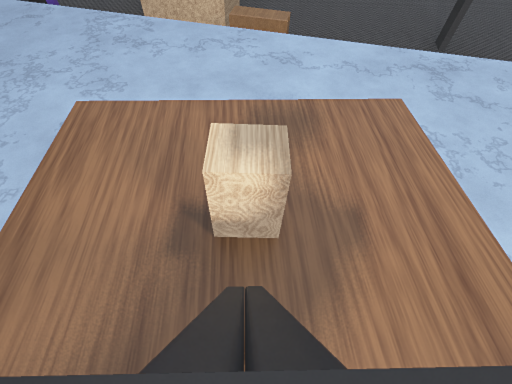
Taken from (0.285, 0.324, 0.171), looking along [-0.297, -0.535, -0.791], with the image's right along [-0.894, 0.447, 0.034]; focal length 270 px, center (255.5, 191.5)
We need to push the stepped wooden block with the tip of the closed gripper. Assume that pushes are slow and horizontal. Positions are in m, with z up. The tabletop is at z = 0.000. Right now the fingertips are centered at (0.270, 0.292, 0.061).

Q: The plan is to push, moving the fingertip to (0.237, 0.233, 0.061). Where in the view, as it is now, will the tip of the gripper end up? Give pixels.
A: (252, 166)

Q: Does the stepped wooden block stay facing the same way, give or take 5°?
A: Yes.

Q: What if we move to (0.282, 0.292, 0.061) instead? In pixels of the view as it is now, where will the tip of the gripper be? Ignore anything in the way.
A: (215, 304)

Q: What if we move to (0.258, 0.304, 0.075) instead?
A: (287, 292)
